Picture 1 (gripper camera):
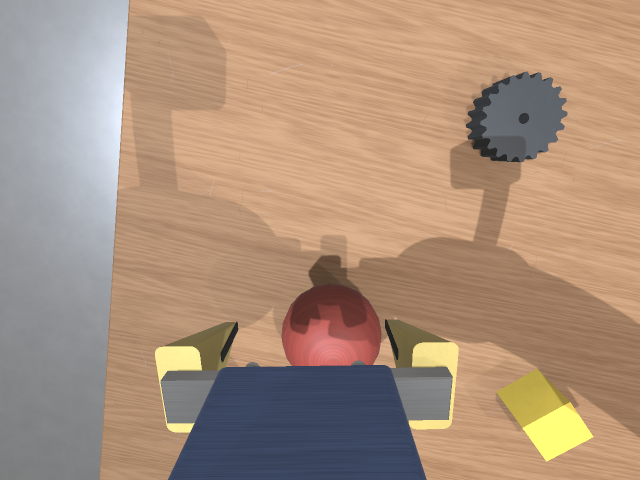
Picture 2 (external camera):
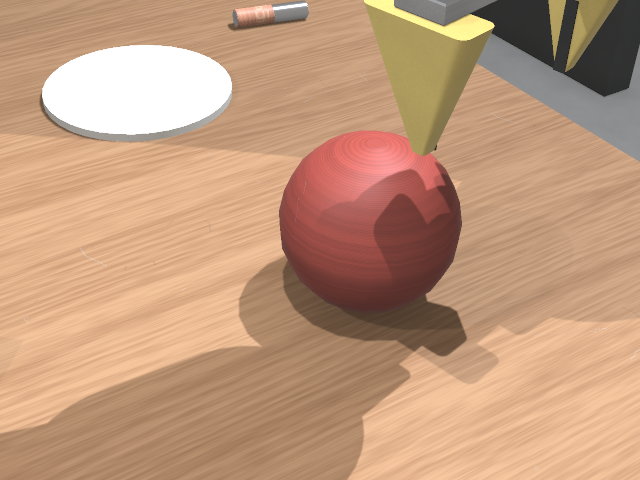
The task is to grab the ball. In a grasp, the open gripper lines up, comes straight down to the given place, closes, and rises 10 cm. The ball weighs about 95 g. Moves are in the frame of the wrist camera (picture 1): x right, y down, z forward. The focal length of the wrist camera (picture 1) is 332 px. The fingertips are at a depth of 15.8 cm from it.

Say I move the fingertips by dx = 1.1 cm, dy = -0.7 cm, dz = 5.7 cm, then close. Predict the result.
It slips out as the fingers close.
